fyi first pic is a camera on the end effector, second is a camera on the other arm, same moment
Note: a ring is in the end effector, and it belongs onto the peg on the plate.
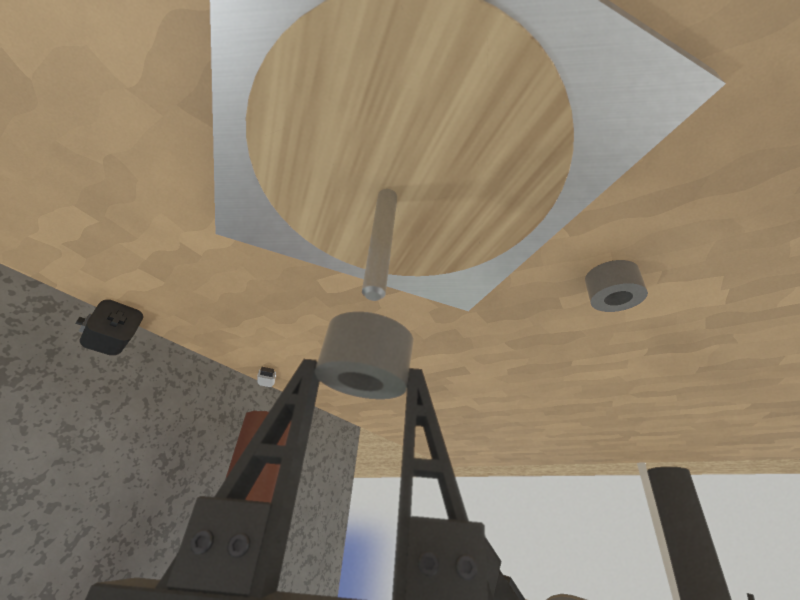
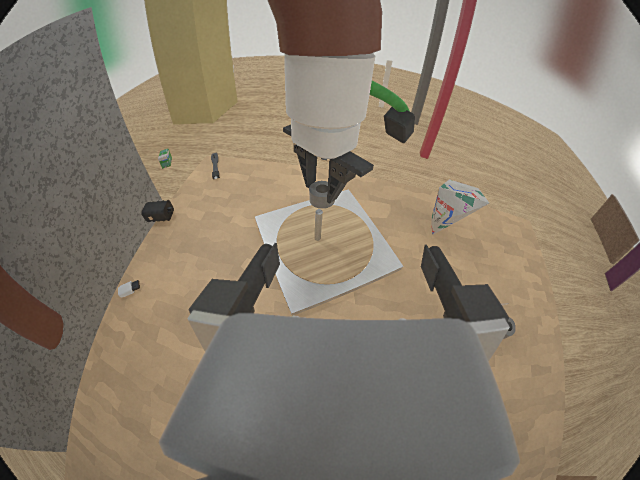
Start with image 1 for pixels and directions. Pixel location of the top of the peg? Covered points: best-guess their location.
[373, 296]

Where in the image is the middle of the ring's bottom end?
[371, 334]

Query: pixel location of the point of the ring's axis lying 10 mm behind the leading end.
[364, 363]

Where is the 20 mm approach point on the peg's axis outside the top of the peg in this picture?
[365, 348]

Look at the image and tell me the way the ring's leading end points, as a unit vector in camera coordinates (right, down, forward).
[0.15, -0.81, 0.56]

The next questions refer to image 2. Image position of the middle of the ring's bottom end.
[322, 200]

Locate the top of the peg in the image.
[319, 210]

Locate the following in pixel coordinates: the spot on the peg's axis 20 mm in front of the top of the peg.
[319, 198]

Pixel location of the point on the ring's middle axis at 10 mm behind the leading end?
[322, 192]

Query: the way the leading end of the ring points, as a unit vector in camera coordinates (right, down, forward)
[0.00, 0.63, 0.78]

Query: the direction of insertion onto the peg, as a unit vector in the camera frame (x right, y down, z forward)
[-0.04, 0.58, 0.81]

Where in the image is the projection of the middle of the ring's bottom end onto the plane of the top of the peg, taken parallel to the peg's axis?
[321, 210]

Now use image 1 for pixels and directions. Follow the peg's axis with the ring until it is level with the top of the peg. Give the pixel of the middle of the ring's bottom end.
[376, 292]

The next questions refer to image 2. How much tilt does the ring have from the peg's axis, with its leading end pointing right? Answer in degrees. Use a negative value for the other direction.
3

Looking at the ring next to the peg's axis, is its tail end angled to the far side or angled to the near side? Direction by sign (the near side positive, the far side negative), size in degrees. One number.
-3

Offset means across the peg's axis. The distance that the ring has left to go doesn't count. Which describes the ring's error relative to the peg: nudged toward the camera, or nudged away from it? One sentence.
It's nudged away from the camera.

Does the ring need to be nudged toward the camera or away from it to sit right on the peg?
Toward it

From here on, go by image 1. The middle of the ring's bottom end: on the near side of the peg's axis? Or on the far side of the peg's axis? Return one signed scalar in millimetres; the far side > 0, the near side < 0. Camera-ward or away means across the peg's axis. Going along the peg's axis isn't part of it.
-2.5

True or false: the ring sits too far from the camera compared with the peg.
False
